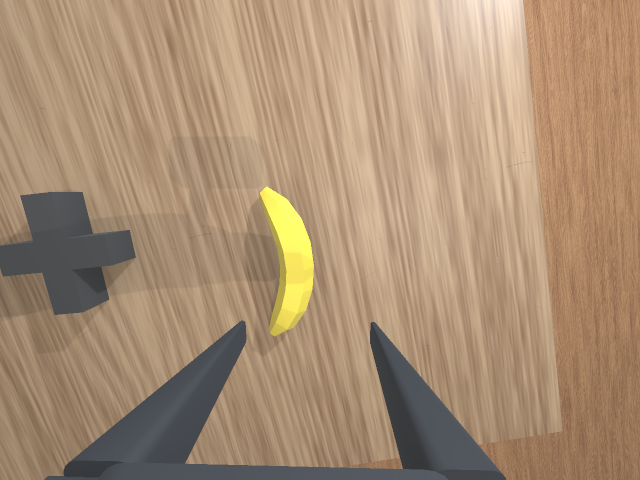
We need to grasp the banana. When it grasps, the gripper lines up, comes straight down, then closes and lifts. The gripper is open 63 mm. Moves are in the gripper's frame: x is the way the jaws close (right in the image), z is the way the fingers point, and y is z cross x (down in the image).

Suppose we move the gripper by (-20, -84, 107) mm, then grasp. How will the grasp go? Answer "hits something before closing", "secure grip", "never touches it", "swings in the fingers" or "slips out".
never touches it
